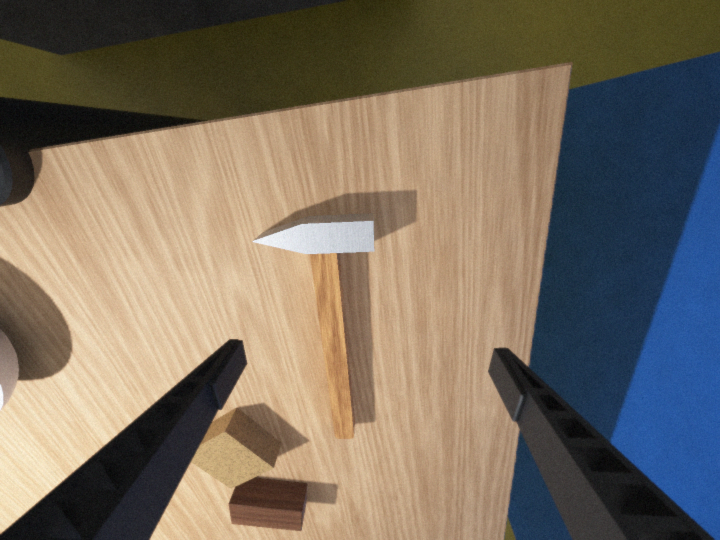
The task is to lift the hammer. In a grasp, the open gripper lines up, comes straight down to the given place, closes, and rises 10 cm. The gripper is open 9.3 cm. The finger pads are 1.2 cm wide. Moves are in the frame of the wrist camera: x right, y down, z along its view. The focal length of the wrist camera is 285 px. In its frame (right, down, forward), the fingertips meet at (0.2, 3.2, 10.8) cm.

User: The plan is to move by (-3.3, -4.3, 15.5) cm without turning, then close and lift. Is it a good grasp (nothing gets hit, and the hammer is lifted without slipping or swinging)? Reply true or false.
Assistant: true
